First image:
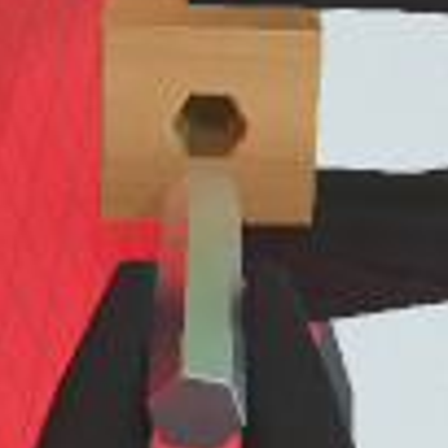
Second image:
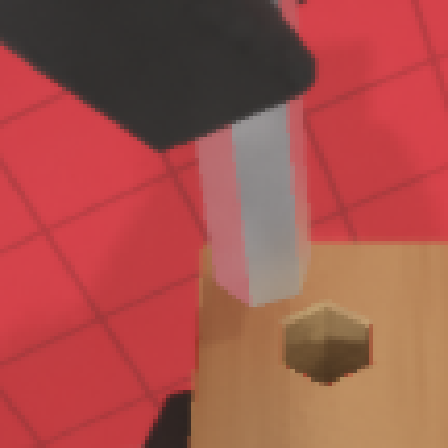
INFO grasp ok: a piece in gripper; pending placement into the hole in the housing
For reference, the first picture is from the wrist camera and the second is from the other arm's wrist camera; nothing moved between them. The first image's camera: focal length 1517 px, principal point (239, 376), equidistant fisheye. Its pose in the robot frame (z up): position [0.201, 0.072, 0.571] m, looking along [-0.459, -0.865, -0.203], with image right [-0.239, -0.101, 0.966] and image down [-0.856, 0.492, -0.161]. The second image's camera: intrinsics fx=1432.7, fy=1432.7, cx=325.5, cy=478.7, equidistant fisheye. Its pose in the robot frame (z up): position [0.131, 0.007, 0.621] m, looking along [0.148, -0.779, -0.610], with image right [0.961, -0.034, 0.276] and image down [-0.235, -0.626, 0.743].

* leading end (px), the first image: (203, 200)
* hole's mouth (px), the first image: (208, 128)
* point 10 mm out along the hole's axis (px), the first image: (208, 159)
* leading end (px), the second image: (263, 270)
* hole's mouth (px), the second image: (326, 342)
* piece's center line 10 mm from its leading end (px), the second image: (254, 182)
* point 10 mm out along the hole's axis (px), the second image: (326, 264)
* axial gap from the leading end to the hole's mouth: 8.9 mm
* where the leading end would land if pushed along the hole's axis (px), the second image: (267, 339)
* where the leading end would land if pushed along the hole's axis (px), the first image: (203, 171)
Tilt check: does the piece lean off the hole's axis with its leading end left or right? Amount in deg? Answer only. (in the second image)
2° right
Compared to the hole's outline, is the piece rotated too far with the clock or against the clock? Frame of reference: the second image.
with
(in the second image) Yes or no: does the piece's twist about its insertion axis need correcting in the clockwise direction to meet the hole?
No
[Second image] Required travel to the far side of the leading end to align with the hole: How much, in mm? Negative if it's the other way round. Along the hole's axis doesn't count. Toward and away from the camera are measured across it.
-0.5
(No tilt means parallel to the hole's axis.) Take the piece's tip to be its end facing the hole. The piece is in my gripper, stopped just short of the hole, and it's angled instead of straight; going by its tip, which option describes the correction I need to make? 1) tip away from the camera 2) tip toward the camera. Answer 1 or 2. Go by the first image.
1
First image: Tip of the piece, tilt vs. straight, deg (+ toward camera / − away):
2°
